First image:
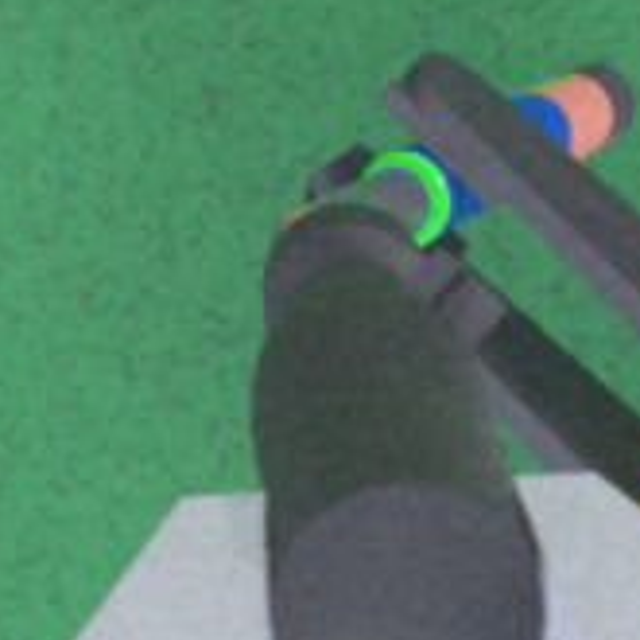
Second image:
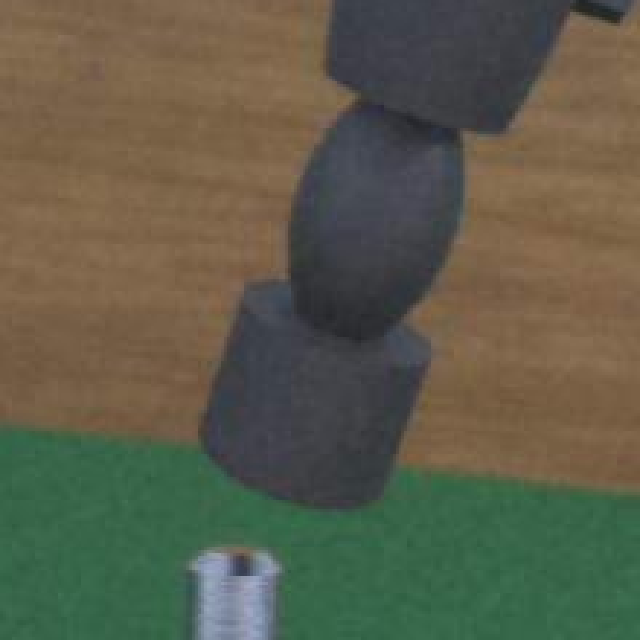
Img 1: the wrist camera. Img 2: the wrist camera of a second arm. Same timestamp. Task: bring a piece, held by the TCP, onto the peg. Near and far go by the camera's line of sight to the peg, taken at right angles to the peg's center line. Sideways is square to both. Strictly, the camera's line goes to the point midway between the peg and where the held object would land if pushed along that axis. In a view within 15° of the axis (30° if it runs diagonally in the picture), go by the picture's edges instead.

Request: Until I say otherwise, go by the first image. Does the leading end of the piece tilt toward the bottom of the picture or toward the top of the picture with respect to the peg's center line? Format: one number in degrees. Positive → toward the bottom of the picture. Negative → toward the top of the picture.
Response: -11
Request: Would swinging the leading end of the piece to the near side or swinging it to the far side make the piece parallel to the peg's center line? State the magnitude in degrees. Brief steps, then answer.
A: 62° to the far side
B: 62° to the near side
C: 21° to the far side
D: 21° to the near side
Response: Leading end at (345, 283)
50 mm back along its center line: (377, 454)
If it were straight, that would be at (37, 452)
The difference has a component of 264.0 px to the near side
At about 14.41 px/mm, that's 264.0 / 14.41 = 18.3 mm
Its rear end leans asin(18.3 / 50) = 21° that way, so its leading end points to the far side
Answer: D
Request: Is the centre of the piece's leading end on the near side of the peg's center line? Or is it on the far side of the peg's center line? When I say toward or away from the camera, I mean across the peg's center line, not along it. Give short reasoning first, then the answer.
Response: The first image: leading end at (345, 283), peg at (300, 251)
The second image: leading end at (290, 460), peg at (236, 550)
Let g be the gap along the axis, d the offset away from the first image's camera, and s the offset downward in the first image
s ≈ 4.0 mm
In the first image it looks -2.1 mm out along the axis: 0.44 g + 0.9 d - 0.02 s = -2.1
In the second image it looks 5.8 mm out along the axis: 0.99 g + 0.06 d - 0.13 s = 5.8
Solving: g = 6.7 mm, d = -5.5 mm
Answer: near side
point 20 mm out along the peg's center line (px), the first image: (195, 303)
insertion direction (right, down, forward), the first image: [0.41, -0.23, 0.88]
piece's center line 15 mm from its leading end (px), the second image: (361, 253)
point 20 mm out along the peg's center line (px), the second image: (251, 263)
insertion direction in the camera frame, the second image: [-0.05, 0.99, -0.11]
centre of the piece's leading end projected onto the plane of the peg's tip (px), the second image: (284, 565)
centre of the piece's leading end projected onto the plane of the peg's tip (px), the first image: (377, 266)
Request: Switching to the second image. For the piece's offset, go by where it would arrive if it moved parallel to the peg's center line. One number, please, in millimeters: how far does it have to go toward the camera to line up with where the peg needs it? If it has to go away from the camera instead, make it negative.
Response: -5.9 mm
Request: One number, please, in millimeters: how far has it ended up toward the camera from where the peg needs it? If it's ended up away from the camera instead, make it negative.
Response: +5.9 mm
